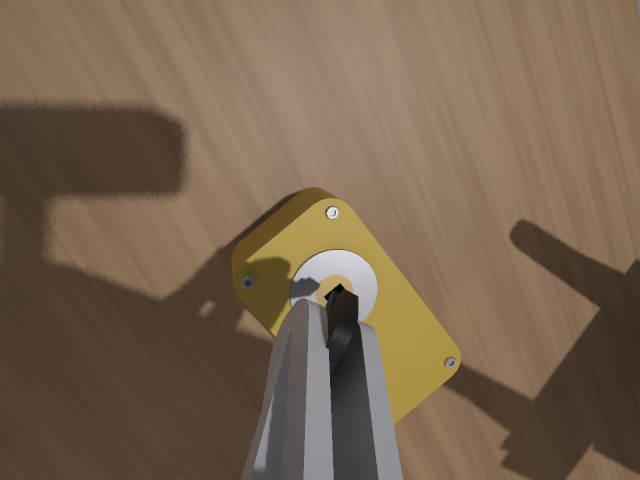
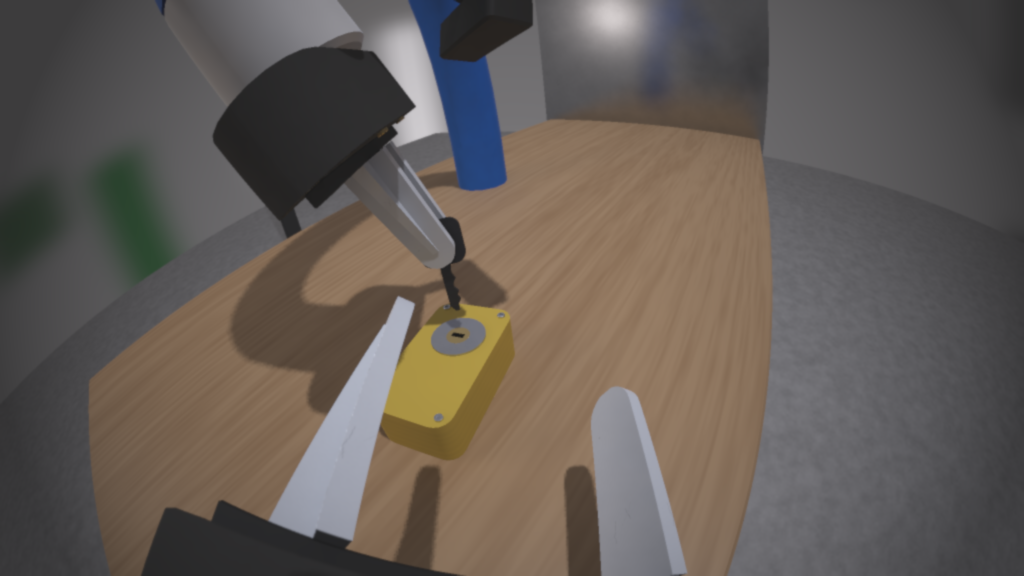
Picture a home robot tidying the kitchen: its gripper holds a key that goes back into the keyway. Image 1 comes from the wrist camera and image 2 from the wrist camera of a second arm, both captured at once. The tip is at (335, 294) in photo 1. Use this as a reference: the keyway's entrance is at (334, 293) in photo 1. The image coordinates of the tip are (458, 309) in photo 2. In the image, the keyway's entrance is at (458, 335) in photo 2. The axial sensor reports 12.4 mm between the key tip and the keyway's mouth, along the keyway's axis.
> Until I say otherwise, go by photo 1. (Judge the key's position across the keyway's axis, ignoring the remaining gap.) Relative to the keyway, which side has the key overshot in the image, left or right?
Left
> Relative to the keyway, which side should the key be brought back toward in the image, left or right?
Right
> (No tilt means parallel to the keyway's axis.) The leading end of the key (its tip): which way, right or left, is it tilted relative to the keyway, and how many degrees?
Right, 17°
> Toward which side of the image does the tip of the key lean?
Right
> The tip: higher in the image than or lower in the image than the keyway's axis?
Higher
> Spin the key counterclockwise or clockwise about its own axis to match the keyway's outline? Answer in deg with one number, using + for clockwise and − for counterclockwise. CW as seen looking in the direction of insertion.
25
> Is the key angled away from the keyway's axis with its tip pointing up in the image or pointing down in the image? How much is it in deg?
3° down
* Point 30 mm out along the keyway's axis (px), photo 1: (363, 334)
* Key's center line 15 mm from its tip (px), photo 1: (332, 313)
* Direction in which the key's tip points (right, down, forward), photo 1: [0.08, -0.20, 0.98]
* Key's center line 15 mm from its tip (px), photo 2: (450, 281)
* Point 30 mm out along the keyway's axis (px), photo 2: (445, 285)
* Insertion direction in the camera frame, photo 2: [0.11, 0.82, 0.56]
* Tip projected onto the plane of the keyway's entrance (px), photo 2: (462, 328)
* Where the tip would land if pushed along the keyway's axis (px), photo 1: (325, 280)
